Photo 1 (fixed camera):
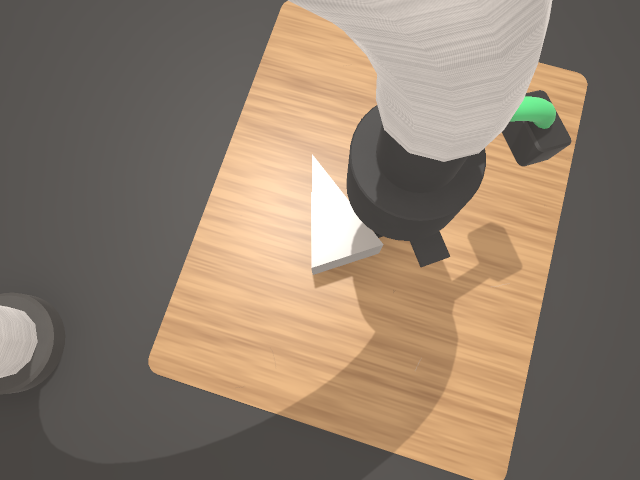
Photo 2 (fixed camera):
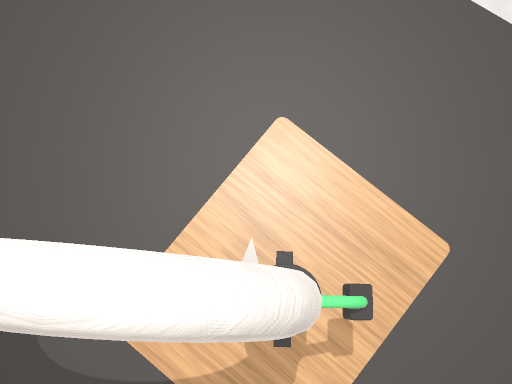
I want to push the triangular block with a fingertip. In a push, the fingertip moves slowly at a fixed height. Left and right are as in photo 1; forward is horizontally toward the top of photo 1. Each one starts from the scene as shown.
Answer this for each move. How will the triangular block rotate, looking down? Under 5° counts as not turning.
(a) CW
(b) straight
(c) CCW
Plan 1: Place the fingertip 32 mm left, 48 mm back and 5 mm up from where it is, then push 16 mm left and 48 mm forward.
b
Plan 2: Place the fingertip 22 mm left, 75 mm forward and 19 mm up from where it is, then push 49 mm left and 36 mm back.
c
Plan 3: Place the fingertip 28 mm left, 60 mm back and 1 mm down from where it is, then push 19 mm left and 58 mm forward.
b
